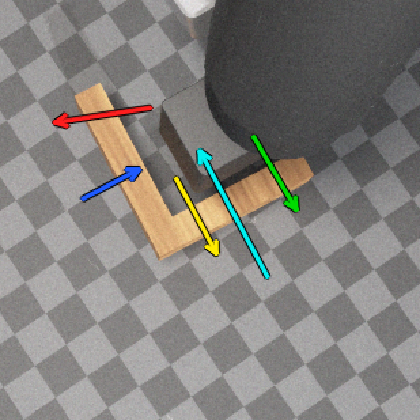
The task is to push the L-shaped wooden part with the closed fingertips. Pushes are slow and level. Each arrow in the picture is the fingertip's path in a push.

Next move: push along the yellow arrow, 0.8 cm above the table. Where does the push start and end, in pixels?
From (176, 178) to (216, 253)

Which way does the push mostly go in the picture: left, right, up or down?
down

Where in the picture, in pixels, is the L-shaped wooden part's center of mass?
(178, 184)

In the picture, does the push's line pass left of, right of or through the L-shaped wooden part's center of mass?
Through it

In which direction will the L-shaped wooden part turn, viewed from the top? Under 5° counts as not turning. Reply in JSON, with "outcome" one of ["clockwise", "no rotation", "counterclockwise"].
{"outcome": "no rotation"}
